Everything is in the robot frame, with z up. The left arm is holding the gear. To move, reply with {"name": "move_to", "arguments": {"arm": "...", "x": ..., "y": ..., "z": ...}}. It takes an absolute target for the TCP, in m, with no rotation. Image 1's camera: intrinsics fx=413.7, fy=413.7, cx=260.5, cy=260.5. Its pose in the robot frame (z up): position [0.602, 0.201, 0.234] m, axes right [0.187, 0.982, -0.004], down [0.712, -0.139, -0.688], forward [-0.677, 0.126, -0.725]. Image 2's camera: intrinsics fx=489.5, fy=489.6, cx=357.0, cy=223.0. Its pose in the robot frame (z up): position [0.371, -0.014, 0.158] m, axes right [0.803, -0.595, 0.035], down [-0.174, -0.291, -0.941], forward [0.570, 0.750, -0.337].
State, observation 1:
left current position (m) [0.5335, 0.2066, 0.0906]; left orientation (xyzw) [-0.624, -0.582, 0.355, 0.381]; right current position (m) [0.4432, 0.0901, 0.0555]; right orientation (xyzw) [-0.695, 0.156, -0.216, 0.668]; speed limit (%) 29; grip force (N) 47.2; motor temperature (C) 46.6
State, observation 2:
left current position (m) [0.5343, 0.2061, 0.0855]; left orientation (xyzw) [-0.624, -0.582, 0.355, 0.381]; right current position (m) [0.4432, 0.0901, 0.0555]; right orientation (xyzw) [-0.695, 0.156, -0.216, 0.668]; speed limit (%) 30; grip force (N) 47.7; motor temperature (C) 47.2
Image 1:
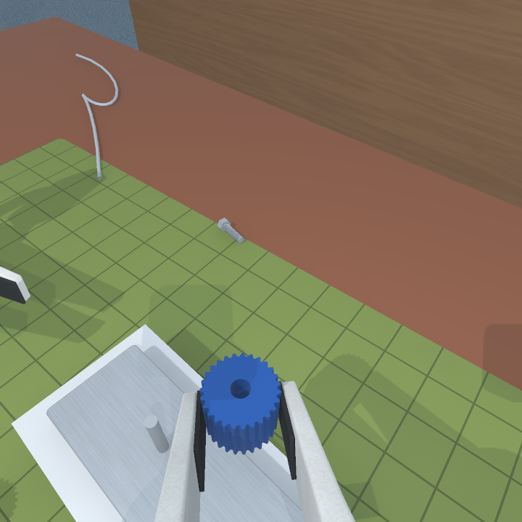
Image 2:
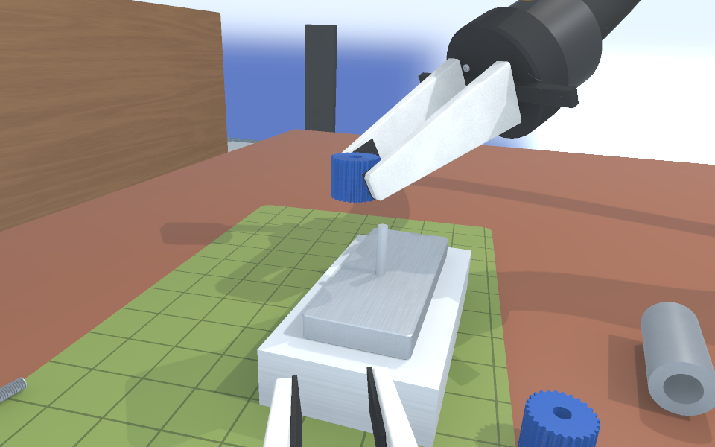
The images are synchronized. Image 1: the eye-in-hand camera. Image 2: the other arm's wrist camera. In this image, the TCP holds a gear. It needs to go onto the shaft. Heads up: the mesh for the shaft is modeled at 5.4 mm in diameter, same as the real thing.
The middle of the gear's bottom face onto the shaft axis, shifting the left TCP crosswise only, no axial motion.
{"name": "move_to", "arguments": {"arm": "left", "x": 0.5269, "y": 0.1704, "z": 0.0855}}
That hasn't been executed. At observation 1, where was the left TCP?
[0.5335, 0.2066, 0.0906]
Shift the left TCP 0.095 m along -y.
{"name": "move_to", "arguments": {"arm": "left", "x": 0.5343, "y": 0.1111, "z": 0.0855}}
